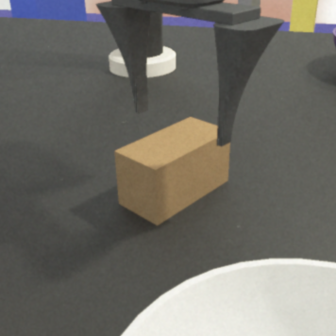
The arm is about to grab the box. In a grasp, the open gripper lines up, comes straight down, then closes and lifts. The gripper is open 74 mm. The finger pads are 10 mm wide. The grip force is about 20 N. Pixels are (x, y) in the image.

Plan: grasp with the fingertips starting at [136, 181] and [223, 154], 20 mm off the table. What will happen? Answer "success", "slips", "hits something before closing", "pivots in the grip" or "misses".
hits something before closing
